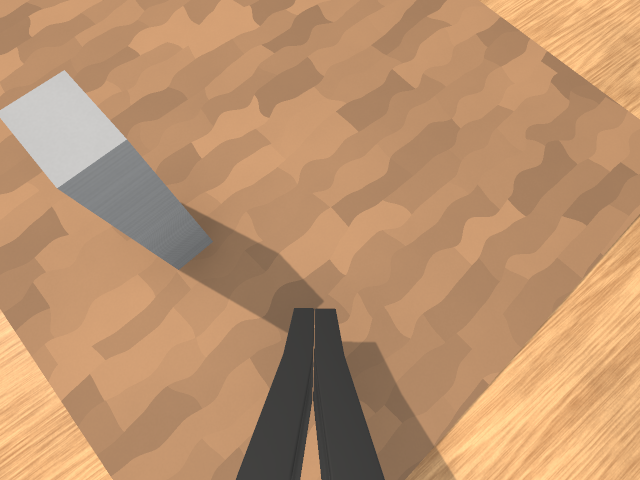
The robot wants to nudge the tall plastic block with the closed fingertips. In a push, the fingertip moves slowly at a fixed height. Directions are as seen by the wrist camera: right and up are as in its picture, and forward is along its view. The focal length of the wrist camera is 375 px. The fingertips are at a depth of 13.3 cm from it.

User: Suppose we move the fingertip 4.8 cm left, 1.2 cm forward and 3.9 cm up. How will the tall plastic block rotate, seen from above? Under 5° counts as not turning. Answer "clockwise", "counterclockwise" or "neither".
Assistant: counterclockwise

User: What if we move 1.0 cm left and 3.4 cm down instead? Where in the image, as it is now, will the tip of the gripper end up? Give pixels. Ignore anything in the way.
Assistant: (287, 428)

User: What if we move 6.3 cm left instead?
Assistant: (137, 332)

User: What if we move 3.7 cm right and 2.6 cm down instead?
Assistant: (418, 405)

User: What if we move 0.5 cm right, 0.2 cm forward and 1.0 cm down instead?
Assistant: (327, 357)

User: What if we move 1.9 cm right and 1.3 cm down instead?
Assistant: (368, 367)

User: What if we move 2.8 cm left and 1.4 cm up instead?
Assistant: (235, 293)
